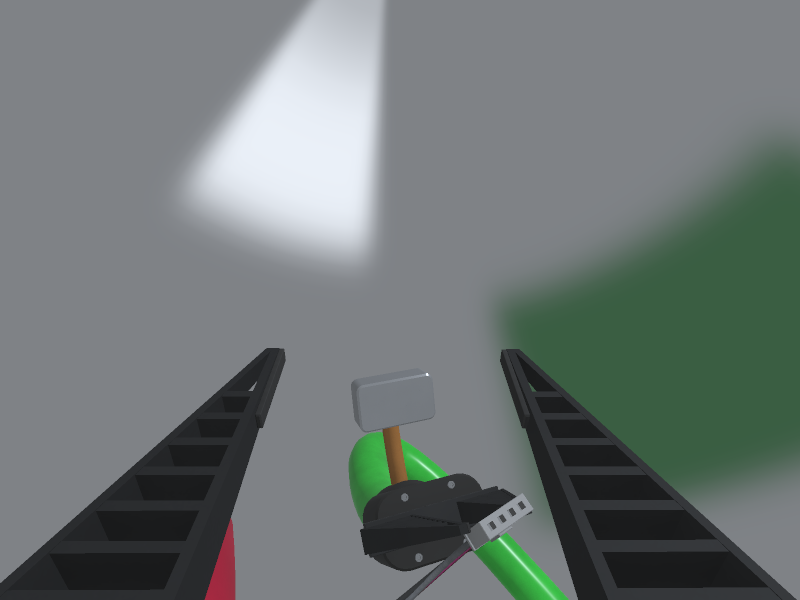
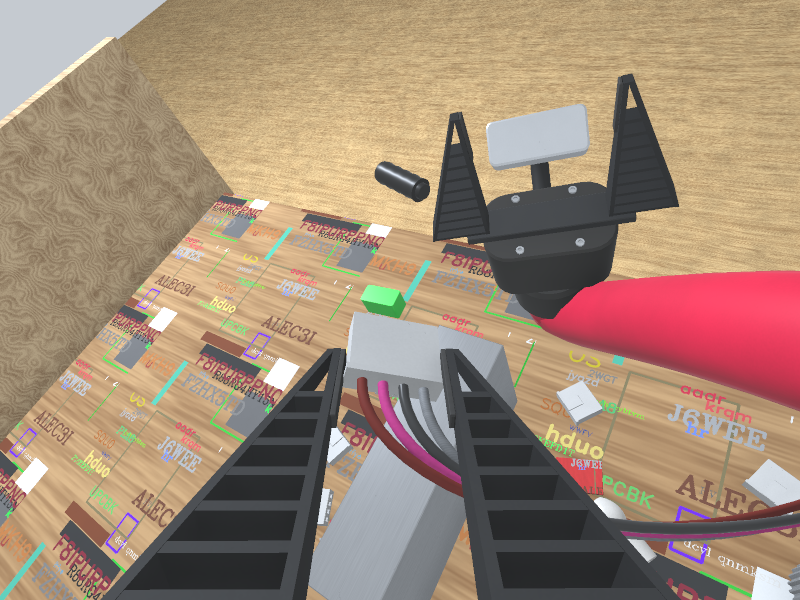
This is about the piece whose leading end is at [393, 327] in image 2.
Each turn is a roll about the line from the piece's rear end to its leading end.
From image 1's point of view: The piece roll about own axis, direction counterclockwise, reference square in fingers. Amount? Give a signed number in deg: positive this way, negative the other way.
14
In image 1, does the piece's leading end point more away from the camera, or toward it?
toward
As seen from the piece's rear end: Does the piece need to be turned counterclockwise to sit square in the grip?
yes
